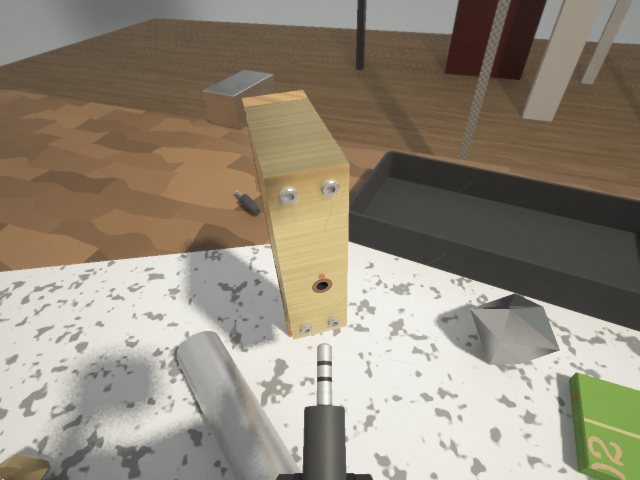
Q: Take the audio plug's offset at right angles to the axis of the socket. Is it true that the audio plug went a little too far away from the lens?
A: No

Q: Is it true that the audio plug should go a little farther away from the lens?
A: Yes

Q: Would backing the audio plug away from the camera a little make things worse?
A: No

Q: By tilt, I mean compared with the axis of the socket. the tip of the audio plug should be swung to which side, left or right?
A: left

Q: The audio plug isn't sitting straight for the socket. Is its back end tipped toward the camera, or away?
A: Away

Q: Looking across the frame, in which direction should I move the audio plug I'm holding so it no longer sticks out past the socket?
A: To the right.

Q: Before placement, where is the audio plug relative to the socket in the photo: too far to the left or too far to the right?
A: It's too far to the left.

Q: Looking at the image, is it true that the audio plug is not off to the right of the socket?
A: Yes
